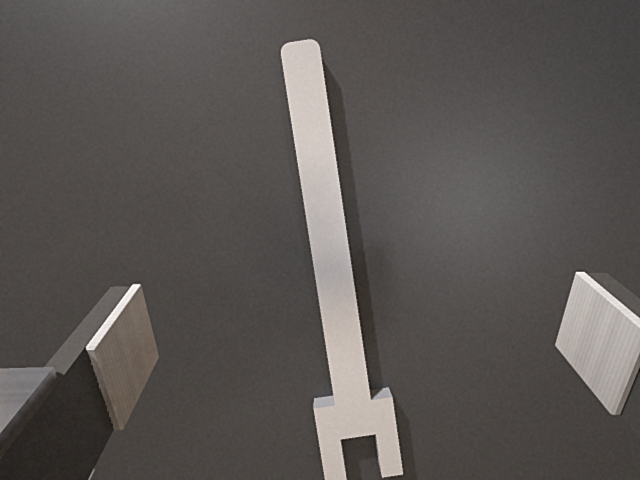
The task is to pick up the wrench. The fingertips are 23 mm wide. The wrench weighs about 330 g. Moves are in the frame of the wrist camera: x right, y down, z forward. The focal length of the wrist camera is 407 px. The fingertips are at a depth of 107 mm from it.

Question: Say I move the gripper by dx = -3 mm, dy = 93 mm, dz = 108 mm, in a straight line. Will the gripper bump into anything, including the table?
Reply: Yes.

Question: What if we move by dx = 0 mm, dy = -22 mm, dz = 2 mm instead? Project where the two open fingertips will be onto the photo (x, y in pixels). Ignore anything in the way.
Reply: (152, 236) and (558, 225)

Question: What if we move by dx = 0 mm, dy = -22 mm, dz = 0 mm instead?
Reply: (150, 237) and (564, 226)

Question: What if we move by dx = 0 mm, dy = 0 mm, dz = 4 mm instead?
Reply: (157, 318) and (555, 307)

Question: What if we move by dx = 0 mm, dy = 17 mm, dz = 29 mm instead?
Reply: (186, 356) and (512, 347)

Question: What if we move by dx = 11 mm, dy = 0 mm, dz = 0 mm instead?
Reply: (193, 321) and (606, 309)

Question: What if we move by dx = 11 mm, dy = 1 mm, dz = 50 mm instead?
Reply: (234, 299) and (516, 291)
